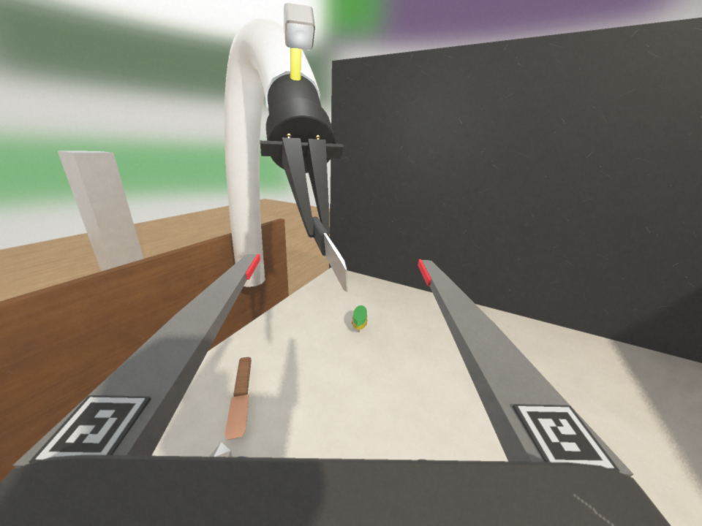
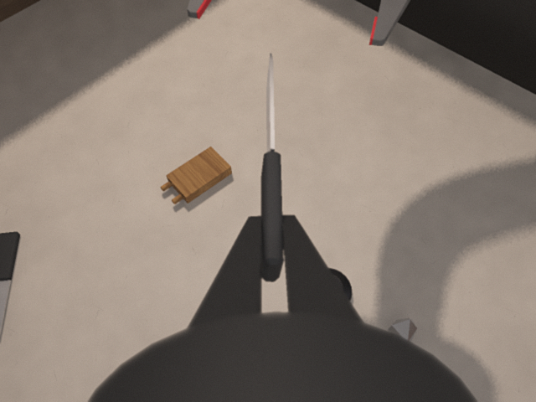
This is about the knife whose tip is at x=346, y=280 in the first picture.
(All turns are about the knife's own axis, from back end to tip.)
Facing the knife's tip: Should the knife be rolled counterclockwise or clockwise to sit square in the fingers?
Clockwise
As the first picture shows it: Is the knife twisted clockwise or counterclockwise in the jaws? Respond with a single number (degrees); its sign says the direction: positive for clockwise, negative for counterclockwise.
-6.0
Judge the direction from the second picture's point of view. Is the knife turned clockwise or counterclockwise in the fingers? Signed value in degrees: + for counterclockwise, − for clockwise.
-6.0
